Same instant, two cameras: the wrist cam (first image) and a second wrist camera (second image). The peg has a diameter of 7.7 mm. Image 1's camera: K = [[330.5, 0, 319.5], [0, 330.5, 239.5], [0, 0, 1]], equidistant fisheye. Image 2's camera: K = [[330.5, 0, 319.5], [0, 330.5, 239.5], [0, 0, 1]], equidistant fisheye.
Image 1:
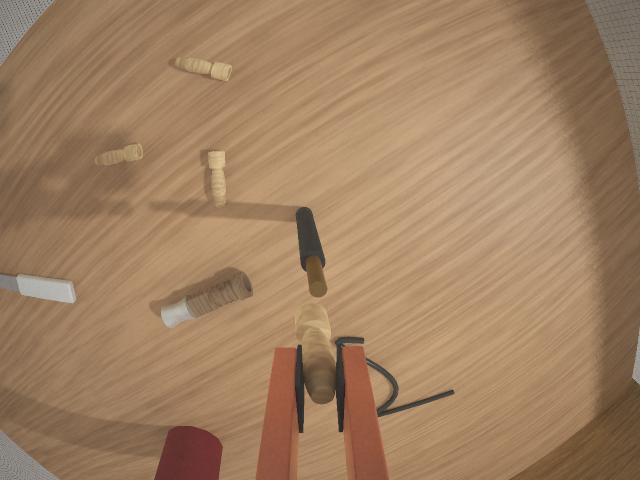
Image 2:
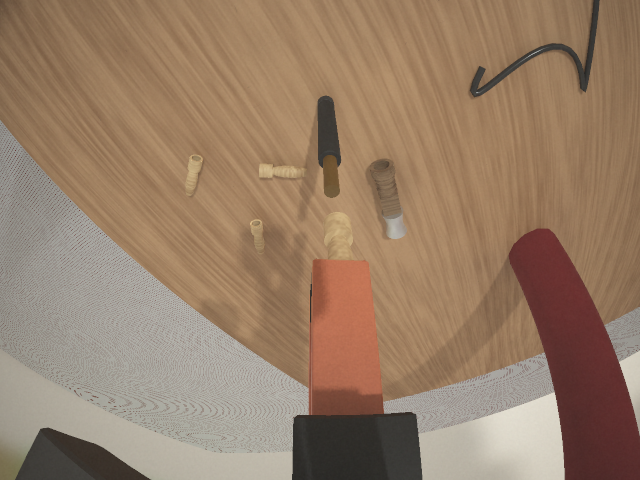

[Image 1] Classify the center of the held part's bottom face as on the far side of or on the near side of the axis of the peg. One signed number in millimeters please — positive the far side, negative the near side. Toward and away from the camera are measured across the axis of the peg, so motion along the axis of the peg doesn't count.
1
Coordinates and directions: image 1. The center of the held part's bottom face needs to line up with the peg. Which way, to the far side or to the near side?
near side
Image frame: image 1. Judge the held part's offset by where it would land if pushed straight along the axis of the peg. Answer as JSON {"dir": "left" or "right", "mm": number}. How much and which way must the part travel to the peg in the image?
{"dir": "right", "mm": 5}
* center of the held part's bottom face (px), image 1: (311, 316)
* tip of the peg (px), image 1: (318, 289)
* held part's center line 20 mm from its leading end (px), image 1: (315, 349)
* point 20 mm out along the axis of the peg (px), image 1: (323, 314)
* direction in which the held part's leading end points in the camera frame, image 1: [-0.10, -0.35, 0.93]
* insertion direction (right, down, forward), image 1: [-0.09, -0.33, 0.94]
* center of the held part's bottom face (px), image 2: (336, 222)
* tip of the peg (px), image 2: (331, 191)
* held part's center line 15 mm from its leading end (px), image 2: (339, 246)
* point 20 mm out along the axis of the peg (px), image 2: (333, 218)
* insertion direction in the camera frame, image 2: [-0.01, -0.69, 0.72]
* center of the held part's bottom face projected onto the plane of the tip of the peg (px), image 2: (335, 198)
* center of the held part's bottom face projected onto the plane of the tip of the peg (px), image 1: (308, 294)
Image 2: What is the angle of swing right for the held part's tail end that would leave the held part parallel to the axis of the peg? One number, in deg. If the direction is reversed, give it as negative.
-1
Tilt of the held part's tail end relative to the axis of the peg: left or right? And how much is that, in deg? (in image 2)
1° right
